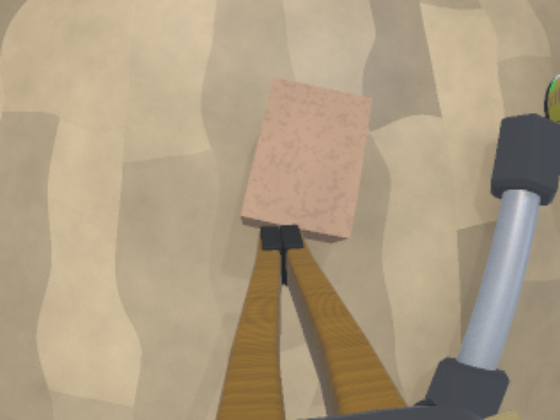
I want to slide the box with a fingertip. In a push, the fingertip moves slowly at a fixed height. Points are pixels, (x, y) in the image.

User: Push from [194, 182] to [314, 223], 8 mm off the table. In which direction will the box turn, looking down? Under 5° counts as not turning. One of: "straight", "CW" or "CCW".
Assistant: CCW
